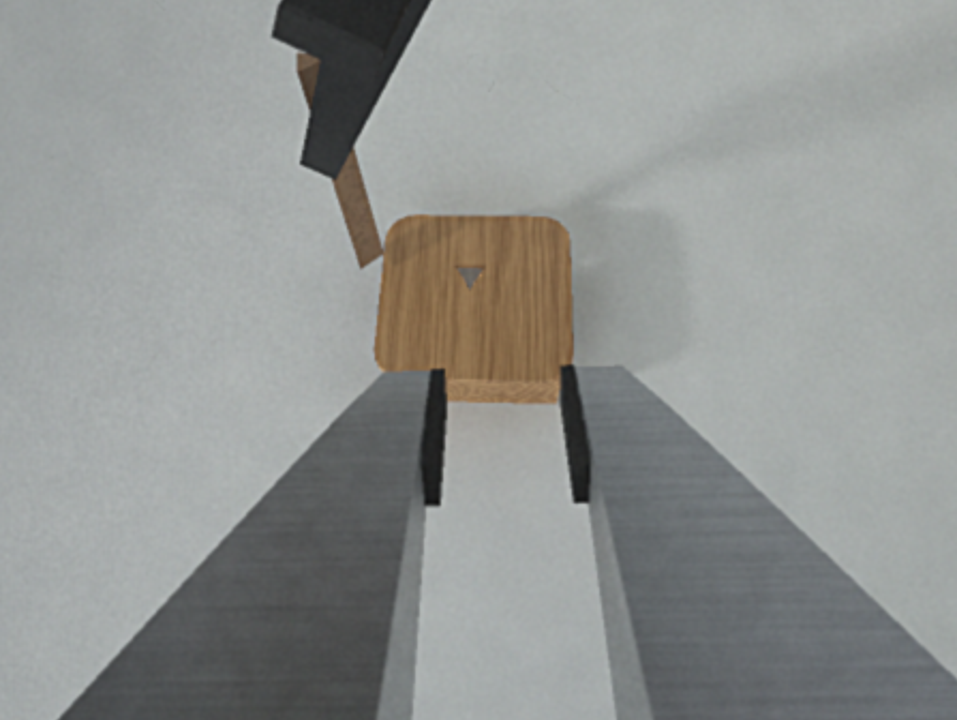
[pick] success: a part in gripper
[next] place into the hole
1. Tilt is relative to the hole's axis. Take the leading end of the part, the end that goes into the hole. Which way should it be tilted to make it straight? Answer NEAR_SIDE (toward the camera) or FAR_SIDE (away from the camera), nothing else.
FAR_SIDE
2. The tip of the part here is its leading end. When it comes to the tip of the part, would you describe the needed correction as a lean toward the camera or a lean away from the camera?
Away
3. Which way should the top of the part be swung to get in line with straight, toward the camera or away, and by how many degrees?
Toward the camera, 14°
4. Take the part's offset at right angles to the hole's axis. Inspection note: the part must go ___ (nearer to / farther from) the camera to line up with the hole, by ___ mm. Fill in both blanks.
Nearer to, 9.5 mm
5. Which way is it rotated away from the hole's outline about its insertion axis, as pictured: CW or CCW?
CW
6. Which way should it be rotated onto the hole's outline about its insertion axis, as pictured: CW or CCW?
CCW
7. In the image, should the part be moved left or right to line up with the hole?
Right
